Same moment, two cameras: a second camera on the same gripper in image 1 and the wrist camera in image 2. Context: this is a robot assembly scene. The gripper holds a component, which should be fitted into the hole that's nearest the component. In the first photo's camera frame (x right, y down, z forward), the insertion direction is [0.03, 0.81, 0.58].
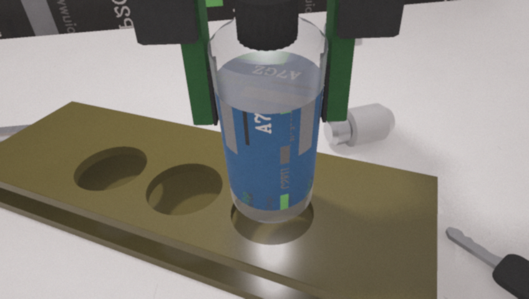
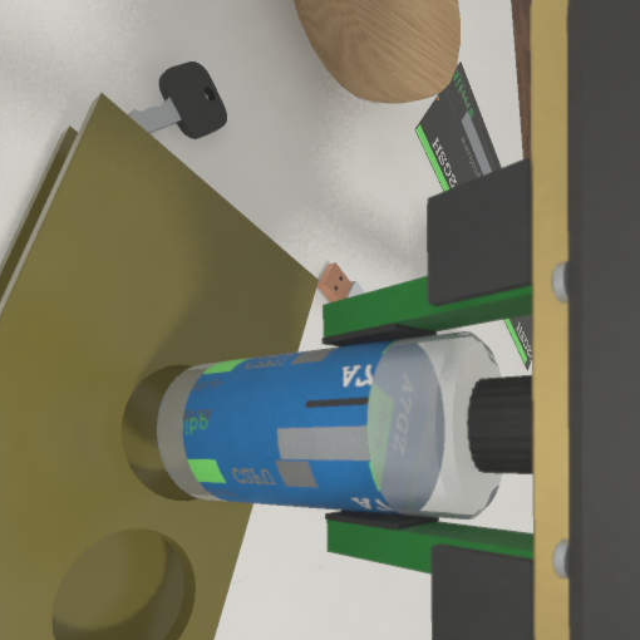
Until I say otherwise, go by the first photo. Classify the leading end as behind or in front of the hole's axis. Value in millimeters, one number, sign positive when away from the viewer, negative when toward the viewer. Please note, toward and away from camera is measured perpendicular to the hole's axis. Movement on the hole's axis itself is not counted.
+1.0

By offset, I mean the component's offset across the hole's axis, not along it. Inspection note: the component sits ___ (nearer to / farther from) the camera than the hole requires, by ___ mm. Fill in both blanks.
Farther from, 1.0 mm

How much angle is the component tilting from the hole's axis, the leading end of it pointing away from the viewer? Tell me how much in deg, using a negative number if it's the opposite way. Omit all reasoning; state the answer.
+9

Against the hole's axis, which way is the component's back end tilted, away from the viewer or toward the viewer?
toward
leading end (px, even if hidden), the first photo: (271, 191)
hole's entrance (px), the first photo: (272, 211)
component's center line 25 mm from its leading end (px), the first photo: (270, 149)
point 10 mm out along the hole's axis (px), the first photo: (271, 194)
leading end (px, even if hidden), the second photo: (207, 432)
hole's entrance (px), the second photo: (187, 433)
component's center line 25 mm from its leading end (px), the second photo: (285, 430)
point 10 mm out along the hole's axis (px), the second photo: (209, 432)
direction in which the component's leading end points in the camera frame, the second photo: [-0.83, 0.00, 0.55]
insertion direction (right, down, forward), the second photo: [-0.74, -0.01, 0.68]
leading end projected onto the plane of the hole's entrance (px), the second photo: (184, 432)
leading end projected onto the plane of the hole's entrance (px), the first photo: (272, 209)
